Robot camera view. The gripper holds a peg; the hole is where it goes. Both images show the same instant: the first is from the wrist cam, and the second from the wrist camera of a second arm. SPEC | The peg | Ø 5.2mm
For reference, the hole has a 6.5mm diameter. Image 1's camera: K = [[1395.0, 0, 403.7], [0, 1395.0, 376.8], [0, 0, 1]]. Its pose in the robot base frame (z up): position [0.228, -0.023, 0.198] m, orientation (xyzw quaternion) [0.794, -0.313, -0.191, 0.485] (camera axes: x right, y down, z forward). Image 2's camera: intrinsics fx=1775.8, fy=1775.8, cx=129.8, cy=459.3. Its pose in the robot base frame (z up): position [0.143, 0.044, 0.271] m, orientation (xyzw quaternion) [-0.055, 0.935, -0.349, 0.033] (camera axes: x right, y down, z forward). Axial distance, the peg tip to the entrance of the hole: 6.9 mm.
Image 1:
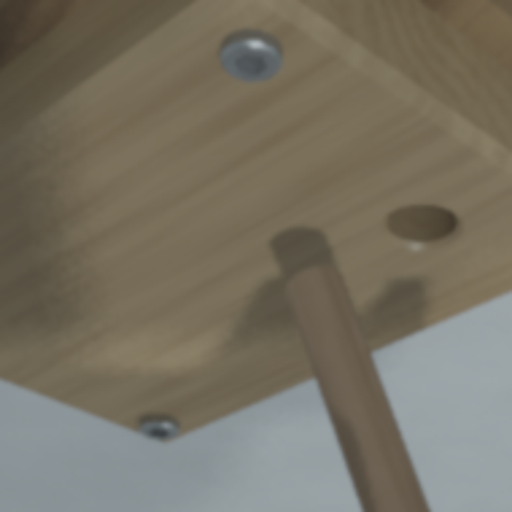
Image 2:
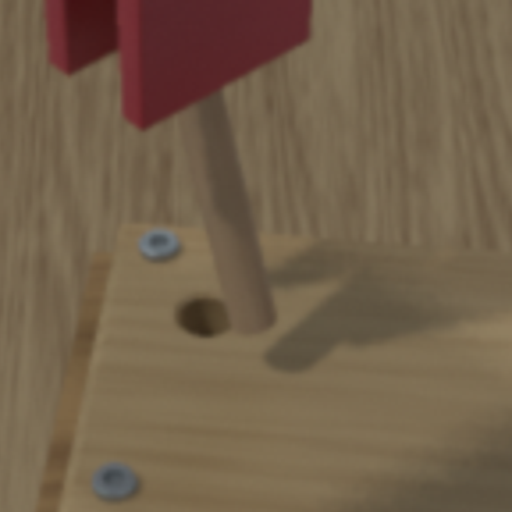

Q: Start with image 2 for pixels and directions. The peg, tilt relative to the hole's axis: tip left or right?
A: Right
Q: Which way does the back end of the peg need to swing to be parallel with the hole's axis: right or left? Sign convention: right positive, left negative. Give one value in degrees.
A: 14
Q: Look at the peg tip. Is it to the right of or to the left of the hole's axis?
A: Right
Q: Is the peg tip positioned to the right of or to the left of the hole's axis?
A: Right
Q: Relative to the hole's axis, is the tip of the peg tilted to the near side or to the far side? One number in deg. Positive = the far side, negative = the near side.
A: -13
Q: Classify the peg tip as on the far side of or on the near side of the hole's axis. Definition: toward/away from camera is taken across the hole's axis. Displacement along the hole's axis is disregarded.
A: Near side
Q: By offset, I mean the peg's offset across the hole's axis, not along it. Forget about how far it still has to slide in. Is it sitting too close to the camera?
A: Yes
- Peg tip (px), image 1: (313, 284)
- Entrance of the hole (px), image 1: (421, 228)
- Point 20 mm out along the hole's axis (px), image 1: (423, 426)
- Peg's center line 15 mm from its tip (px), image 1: (366, 428)
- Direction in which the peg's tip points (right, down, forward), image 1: [-0.32, -0.83, 0.46]
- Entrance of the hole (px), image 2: (206, 313)
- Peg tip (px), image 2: (254, 321)
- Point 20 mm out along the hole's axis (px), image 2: (208, 179)
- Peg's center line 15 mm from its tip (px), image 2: (224, 201)
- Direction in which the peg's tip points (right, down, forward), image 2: [0.25, 0.79, 0.56]
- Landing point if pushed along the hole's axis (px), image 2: (252, 365)
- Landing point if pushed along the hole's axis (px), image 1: (315, 218)
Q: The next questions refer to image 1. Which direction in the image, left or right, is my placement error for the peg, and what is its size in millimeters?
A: Left, 9.6 mm
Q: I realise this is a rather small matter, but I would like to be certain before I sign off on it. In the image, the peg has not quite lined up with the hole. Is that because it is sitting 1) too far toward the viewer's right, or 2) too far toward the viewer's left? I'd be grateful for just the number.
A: 2
